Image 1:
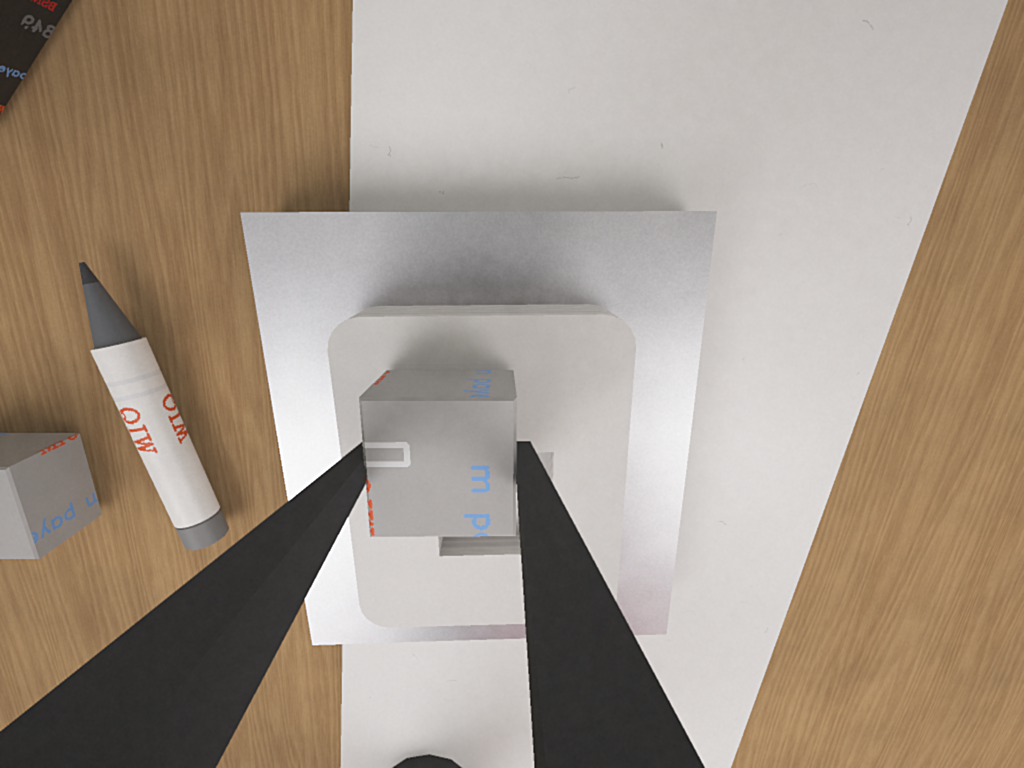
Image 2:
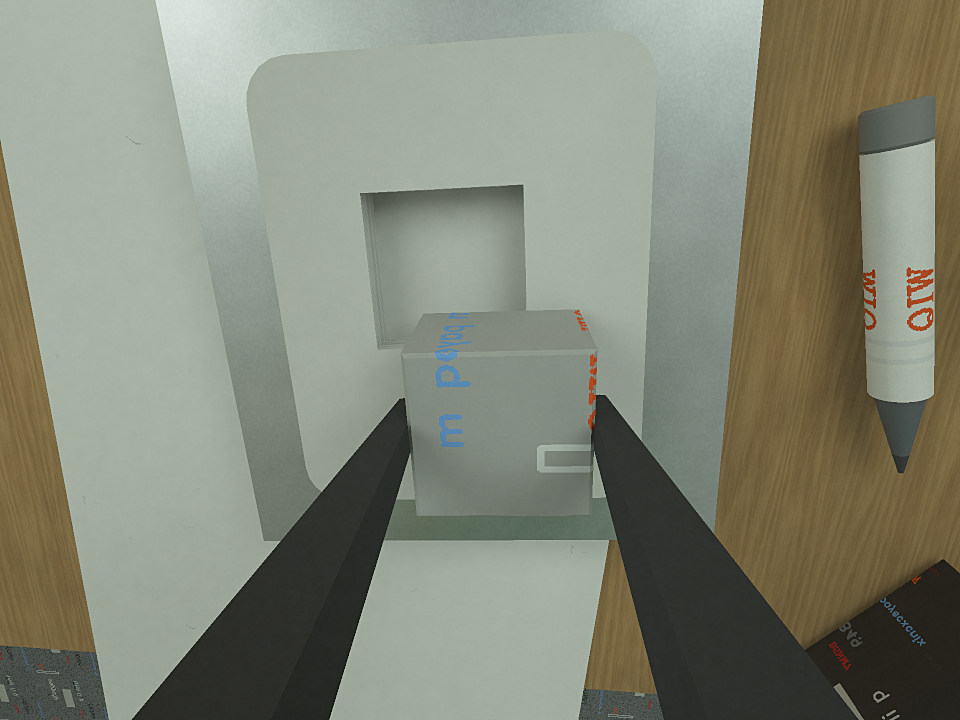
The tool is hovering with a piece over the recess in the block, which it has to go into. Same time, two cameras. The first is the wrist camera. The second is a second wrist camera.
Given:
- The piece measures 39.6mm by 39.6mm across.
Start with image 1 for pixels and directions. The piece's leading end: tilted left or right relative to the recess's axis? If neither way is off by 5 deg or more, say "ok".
ok
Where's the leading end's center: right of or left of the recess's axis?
Left
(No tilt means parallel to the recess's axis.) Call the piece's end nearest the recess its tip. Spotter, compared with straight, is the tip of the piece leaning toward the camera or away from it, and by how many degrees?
Away from the camera, 3°
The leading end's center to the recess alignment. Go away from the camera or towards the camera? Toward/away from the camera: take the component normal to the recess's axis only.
Away
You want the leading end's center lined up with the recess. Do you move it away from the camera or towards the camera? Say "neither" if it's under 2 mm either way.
Away
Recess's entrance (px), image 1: (494, 505)
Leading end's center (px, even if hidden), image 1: (452, 428)
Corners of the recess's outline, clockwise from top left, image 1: (433, 454), (553, 452), (551, 553), (439, 556)
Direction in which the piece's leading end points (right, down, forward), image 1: [-0.02, -0.25, 0.97]
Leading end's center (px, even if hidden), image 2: (502, 381)
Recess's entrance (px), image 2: (446, 271)
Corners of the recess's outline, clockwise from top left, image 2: (359, 193), (523, 184), (527, 345), (377, 349)
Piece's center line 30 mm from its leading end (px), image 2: (500, 435)
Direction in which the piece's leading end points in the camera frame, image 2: [0.05, -0.35, 0.94]
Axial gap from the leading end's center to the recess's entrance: 1.3 mm
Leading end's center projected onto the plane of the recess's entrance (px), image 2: (502, 380)
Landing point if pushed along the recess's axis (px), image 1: (452, 427)
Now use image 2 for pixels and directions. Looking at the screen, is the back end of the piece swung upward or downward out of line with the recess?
downward
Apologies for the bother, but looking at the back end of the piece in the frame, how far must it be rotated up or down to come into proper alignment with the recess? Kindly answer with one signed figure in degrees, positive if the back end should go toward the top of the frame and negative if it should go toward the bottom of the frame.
+3°
